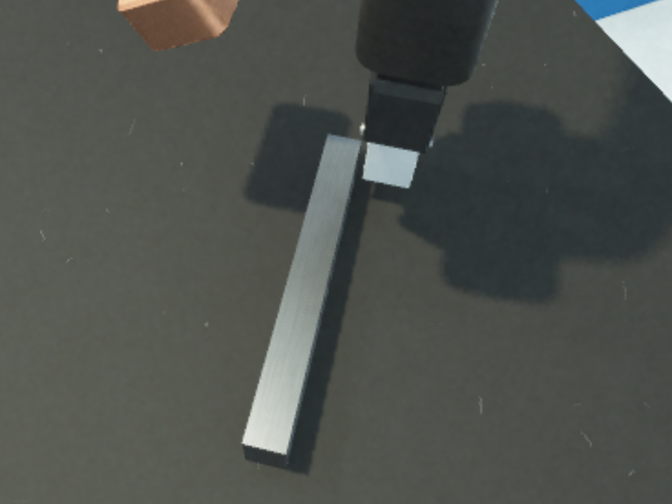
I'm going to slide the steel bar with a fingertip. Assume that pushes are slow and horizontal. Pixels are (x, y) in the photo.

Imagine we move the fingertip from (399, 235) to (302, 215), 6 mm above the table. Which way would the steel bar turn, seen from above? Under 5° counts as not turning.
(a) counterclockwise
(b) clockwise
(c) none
a
